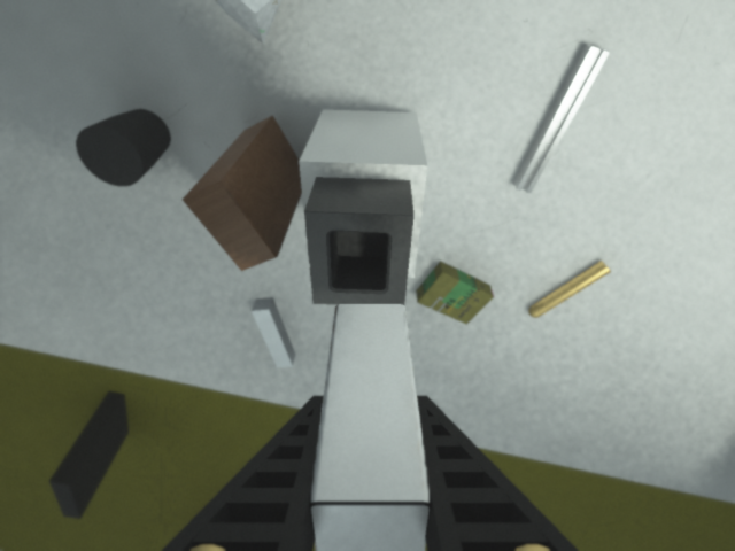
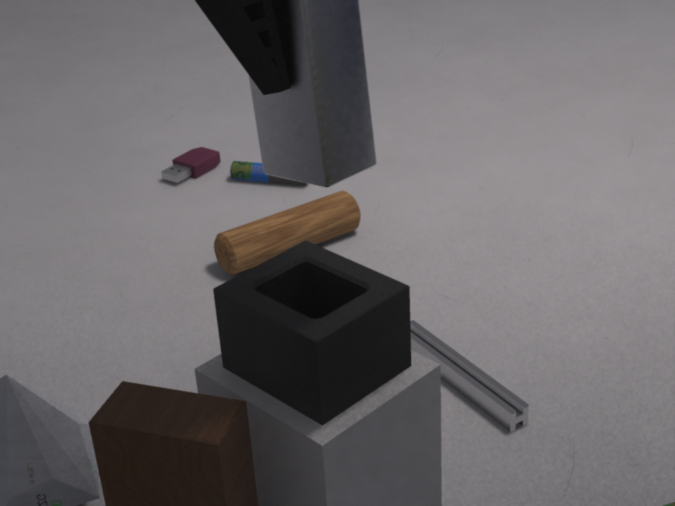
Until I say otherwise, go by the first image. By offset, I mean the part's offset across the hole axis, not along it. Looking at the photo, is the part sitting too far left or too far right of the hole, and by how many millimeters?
Too far right, 5.5 mm
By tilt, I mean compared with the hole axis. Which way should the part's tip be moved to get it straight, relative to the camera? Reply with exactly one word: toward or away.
toward
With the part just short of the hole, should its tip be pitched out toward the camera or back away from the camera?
Out toward the camera
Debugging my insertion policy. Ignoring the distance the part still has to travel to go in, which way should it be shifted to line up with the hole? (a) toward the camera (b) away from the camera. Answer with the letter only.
a
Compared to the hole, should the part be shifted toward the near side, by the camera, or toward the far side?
Toward the near side, 1.2 mm.
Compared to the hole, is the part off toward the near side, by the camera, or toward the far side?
Toward the far side, 1.2 mm.
